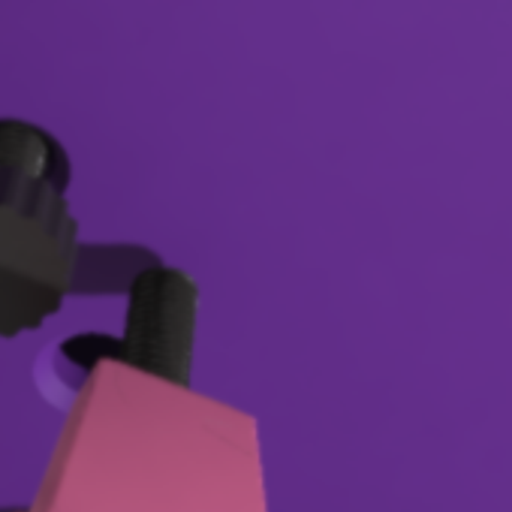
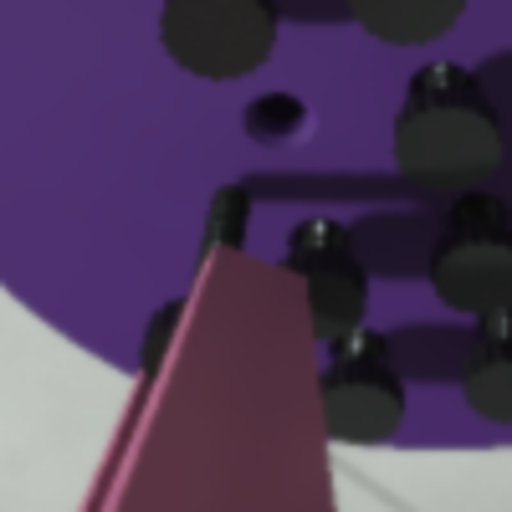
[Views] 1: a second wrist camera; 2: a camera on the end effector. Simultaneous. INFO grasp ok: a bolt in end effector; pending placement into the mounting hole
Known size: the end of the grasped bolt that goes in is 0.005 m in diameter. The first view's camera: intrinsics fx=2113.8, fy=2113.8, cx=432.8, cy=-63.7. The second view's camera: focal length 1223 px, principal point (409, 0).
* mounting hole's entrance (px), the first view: (93, 375)
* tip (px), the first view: (164, 290)
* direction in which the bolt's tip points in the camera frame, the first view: [-0.02, -0.55, 0.84]
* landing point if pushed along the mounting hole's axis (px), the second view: (234, 187)
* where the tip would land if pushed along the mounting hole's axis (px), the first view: (167, 270)
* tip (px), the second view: (232, 198)

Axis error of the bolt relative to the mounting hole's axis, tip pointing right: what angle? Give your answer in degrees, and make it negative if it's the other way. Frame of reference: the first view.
-1

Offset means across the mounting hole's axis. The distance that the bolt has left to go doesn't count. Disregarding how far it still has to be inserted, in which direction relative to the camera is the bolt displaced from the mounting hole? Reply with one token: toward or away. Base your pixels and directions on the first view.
toward

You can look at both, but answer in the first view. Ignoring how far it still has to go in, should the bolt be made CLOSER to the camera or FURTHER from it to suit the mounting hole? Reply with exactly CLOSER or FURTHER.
FURTHER
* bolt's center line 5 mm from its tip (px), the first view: (158, 340)
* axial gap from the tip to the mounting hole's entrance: 2.1 mm
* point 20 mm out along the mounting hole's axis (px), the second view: (262, 237)

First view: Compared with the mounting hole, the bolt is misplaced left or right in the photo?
Right

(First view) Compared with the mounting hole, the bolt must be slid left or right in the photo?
Left
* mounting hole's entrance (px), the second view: (279, 120)
